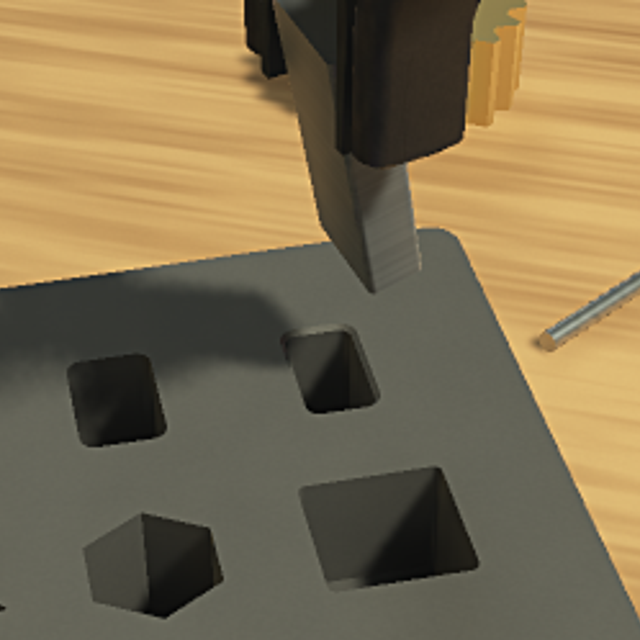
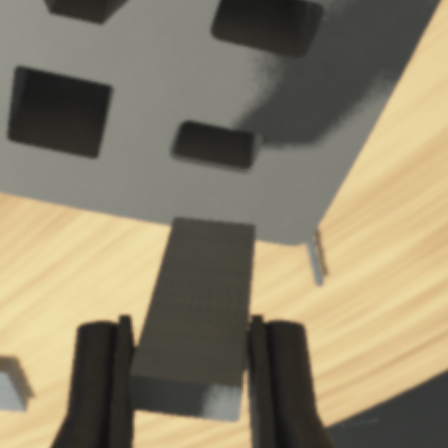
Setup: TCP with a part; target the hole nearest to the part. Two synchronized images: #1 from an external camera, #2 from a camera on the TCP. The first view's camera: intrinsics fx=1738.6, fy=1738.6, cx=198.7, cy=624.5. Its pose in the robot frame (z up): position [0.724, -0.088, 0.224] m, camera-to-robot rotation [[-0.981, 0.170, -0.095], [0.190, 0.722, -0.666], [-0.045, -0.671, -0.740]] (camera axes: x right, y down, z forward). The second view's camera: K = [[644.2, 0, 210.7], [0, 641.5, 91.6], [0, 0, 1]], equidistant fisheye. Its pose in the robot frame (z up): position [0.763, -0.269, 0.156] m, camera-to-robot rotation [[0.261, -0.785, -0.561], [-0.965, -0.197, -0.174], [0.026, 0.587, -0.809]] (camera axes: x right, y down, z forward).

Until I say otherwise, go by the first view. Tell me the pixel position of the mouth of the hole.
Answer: (329, 367)
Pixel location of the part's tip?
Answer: (370, 245)
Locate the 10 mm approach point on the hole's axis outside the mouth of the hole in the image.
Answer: (330, 317)
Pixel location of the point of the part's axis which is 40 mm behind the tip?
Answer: (333, 41)
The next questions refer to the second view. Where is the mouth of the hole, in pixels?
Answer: (218, 147)
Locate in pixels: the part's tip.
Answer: (213, 238)
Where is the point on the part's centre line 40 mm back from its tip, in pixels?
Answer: (188, 377)
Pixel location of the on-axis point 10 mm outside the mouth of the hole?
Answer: (219, 177)
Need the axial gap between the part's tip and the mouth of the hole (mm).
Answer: 22.5 mm
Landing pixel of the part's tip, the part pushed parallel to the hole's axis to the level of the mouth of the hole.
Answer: (210, 166)
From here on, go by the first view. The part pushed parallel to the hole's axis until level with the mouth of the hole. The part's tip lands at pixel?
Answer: (366, 362)
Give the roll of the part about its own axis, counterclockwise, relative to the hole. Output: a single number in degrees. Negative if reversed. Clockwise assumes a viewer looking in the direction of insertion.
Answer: +14
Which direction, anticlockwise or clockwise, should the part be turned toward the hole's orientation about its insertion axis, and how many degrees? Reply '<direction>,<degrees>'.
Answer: clockwise,14
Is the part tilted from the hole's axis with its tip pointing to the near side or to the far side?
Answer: far side
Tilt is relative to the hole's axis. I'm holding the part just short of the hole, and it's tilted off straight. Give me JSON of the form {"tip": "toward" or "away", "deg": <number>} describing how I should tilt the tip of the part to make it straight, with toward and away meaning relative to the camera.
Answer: {"tip": "toward", "deg": 14}
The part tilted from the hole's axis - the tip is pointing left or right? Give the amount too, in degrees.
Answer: right, 8°
